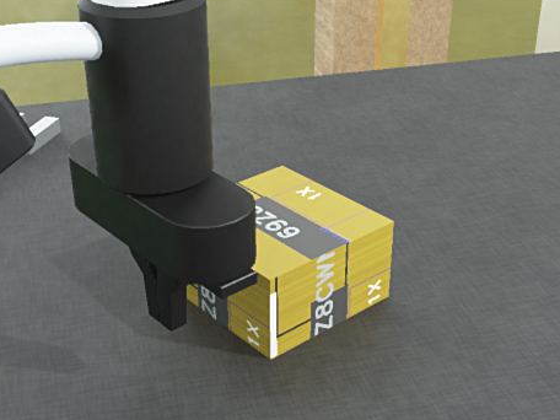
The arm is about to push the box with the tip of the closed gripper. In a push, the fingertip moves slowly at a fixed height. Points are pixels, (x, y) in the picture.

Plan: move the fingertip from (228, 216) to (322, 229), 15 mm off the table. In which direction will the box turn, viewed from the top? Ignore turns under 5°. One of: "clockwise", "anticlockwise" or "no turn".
clockwise

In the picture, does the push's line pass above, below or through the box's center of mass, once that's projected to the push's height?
Above it

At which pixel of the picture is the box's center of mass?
(276, 254)
